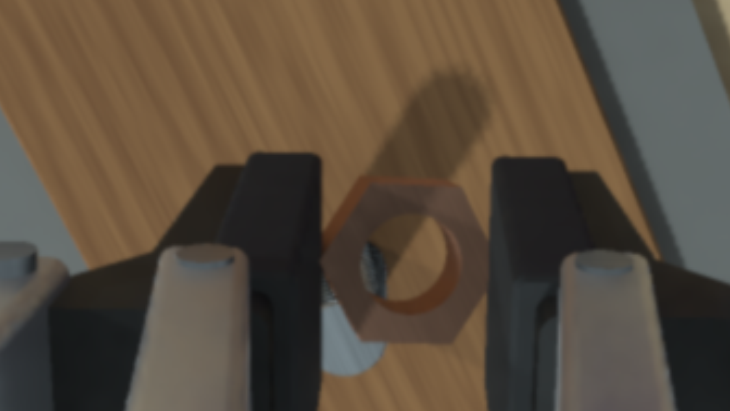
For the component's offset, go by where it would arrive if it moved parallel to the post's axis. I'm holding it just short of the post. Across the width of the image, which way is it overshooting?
To the right.

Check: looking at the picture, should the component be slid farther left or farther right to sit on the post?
Farther left

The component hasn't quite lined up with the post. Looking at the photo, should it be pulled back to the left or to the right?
It should be pulled back to the left.

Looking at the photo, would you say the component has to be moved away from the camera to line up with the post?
Yes

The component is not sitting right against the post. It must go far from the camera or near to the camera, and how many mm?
Far from the camera, by 15.6 mm.

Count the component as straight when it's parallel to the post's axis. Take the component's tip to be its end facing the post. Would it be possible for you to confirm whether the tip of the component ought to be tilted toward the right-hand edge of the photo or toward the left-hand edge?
It ought to be tilted toward the right-hand edge.

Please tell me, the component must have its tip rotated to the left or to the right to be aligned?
To the right.

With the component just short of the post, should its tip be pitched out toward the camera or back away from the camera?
Out toward the camera

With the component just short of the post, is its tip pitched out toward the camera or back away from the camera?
Back away from the camera

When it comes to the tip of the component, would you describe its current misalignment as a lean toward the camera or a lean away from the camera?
Away
